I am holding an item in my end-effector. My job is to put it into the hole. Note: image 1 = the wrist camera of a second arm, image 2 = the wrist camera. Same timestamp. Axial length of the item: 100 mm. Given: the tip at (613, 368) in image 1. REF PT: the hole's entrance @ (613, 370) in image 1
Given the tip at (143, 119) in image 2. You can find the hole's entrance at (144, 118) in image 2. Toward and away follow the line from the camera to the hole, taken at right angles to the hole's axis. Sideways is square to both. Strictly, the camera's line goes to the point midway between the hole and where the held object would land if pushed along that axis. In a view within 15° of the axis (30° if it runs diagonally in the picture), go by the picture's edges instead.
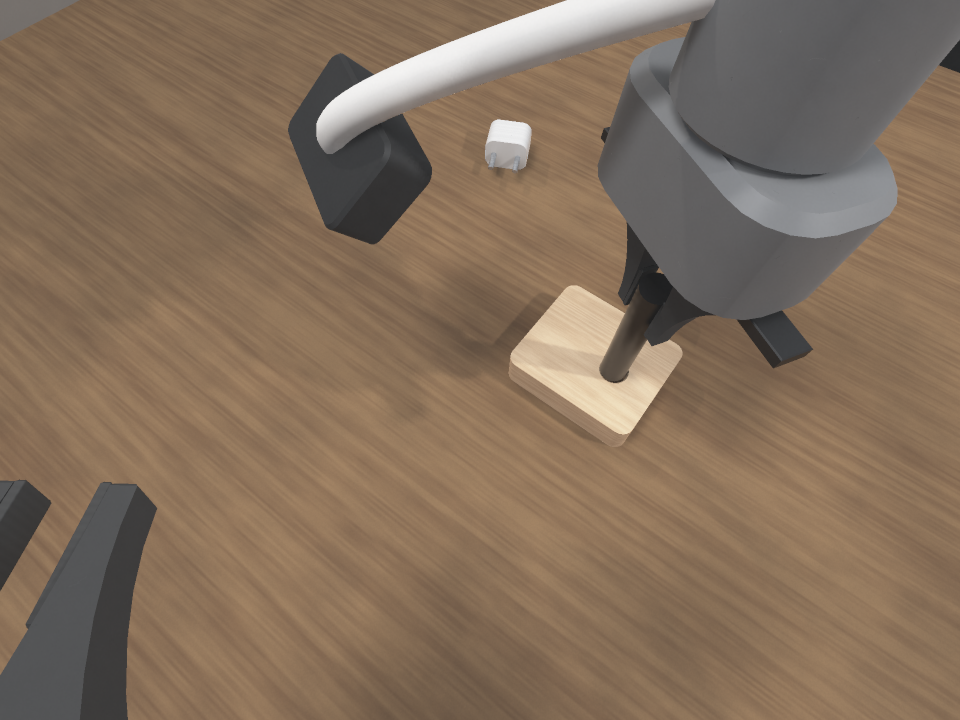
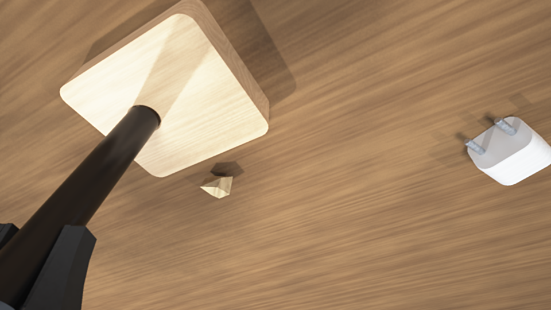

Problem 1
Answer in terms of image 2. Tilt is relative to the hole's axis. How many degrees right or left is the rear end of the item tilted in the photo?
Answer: 7° left.
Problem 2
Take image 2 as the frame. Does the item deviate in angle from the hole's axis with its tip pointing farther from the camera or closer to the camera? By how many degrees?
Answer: Farther, 1 degree
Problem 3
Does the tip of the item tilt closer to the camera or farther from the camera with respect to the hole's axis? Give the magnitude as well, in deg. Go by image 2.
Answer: Farther, 1 degree
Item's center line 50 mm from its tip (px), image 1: (631, 334)
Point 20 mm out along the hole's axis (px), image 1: (621, 354)
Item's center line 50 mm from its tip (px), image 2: (89, 185)
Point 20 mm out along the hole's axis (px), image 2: (131, 143)
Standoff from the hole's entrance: 2.0 mm
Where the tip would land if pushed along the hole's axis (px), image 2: (144, 117)
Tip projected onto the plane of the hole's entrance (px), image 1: (612, 370)
